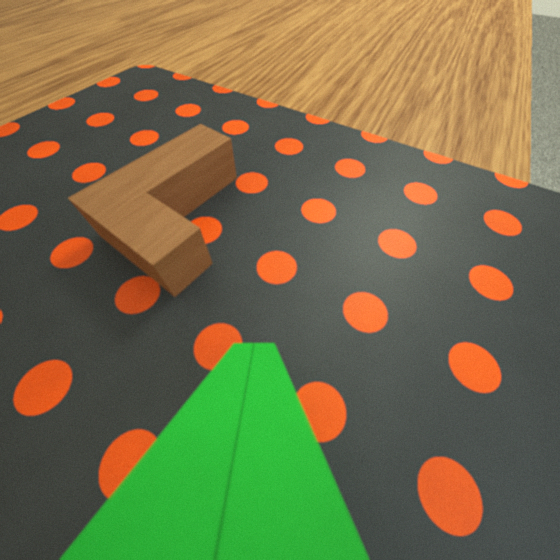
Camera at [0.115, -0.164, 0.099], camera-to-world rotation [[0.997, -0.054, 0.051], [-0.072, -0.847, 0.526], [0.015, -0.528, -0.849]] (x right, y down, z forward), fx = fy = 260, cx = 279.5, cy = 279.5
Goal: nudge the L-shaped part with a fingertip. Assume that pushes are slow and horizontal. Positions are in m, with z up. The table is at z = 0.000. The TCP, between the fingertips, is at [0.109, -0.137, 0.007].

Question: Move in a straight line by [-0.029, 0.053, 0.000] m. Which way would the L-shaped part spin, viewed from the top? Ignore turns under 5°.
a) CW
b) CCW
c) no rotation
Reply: c

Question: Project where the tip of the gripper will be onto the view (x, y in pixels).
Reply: [189, 243]
